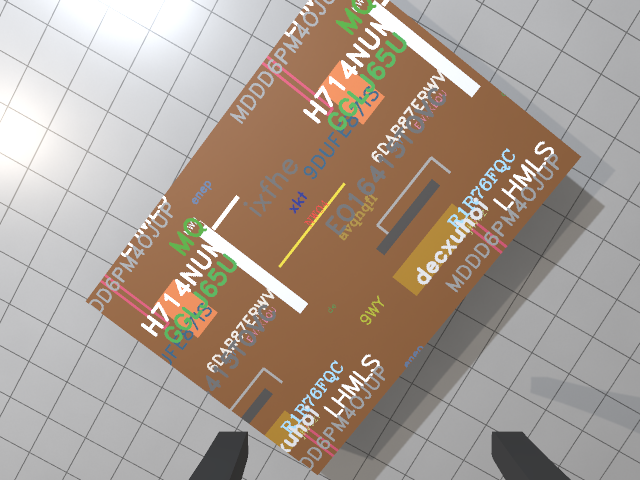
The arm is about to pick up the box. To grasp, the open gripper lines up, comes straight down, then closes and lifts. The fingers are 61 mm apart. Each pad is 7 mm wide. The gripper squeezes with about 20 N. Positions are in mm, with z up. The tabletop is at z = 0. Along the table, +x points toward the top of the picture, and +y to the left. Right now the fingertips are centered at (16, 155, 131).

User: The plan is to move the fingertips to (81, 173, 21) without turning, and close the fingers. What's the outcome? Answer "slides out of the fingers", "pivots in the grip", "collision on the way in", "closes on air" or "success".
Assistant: collision on the way in

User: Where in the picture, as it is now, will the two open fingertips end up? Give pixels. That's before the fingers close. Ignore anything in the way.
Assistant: (245, 186) and (378, 185)

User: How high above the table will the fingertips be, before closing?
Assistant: 21 mm

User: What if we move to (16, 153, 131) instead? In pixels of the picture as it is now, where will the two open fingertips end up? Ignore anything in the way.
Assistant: (253, 442) and (496, 442)

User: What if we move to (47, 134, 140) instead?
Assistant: (329, 333) and (600, 333)

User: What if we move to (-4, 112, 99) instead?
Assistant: (399, 449) and (591, 450)

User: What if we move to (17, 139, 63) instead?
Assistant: (316, 351) and (474, 351)

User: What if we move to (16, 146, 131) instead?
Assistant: (281, 442) and (525, 442)

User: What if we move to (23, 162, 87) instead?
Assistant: (248, 357) and (428, 357)
